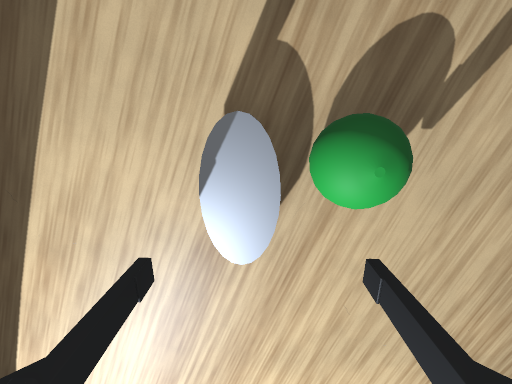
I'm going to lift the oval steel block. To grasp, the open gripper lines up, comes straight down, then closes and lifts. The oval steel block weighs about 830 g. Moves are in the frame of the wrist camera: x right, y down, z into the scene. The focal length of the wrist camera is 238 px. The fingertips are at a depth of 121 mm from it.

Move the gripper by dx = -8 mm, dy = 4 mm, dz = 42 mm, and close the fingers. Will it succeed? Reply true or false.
false

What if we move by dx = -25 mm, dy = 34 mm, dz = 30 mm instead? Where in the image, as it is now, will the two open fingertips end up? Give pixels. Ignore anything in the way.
(134, 308) and (303, 309)

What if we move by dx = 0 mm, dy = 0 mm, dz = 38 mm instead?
(177, 250) and (337, 251)

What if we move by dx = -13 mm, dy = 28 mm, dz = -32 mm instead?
(81, 373) and (369, 376)

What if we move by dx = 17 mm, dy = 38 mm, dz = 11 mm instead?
(192, 331) and (386, 332)
